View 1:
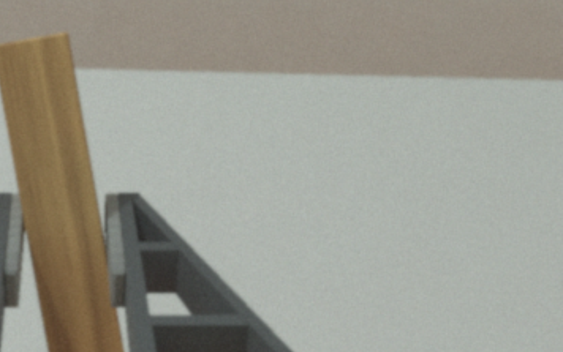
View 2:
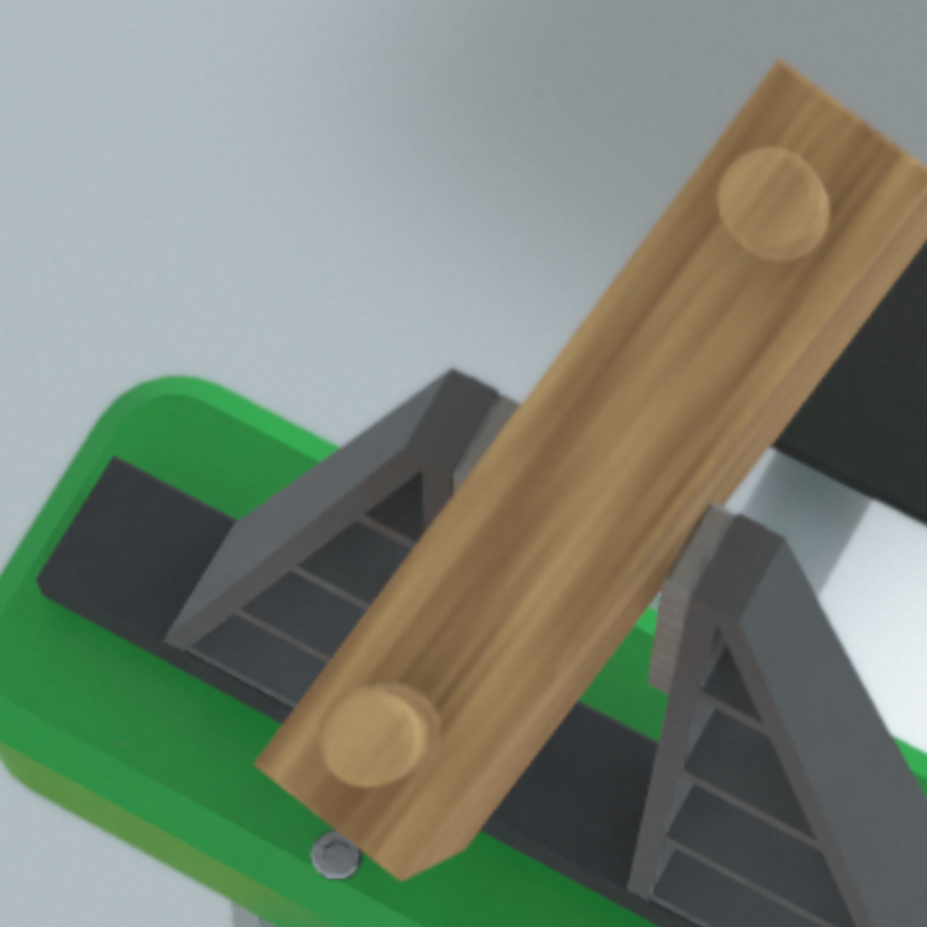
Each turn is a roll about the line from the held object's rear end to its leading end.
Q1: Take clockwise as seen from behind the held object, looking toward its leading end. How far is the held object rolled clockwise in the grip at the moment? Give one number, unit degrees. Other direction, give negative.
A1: -10
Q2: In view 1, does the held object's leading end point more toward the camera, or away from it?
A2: Away
